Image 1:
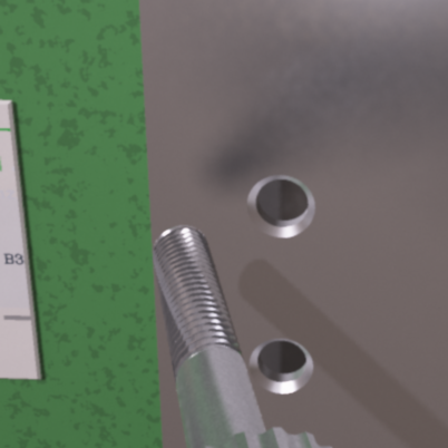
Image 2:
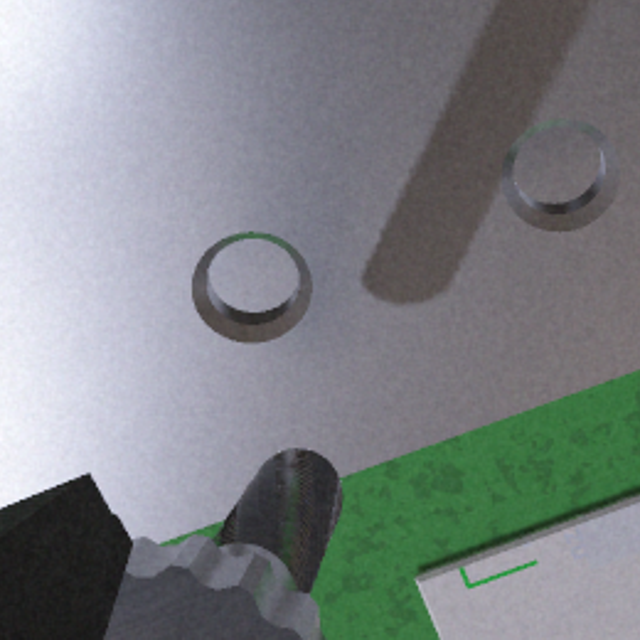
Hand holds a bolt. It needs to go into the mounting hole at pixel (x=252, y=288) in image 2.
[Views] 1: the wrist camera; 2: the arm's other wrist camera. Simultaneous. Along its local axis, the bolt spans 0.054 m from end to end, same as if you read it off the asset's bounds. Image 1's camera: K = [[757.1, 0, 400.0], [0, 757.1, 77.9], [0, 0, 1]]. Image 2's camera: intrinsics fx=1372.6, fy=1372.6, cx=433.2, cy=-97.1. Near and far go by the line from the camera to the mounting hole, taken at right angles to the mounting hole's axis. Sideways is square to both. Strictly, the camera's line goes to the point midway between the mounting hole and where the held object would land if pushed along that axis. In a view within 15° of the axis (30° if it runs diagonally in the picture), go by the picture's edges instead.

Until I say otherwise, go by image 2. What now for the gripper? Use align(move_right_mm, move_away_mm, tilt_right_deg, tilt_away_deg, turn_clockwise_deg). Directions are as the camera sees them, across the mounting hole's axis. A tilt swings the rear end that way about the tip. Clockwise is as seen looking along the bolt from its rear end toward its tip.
align(-5.8, -11.3, 8, 21, 0)
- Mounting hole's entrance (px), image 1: [281, 206]
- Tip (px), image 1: [180, 248]
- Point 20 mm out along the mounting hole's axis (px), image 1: [260, 269]
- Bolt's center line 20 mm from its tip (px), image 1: [199, 329]
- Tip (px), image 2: [297, 495]
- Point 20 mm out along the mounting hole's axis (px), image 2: [235, 406]
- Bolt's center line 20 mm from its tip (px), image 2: [260, 566]
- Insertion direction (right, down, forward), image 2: [-0.06, -0.19, 0.98]
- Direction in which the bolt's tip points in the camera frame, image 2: [0.03, 0.17, 0.98]
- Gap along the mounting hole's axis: 14.4 mm
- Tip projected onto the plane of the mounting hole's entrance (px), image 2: [303, 401]
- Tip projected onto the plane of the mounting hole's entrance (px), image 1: [203, 205]
